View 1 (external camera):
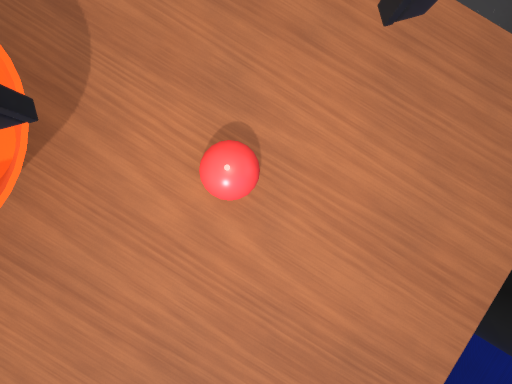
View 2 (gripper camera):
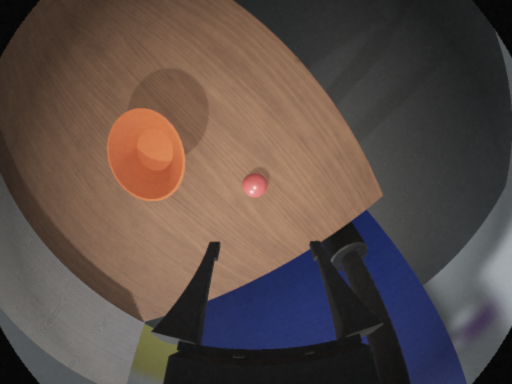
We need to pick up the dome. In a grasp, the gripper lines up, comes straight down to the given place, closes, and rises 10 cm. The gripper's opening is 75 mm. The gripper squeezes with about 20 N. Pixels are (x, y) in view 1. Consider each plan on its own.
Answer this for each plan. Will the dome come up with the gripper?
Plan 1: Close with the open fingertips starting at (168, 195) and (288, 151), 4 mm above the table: Yes.
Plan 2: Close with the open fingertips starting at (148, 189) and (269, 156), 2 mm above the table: Yes.
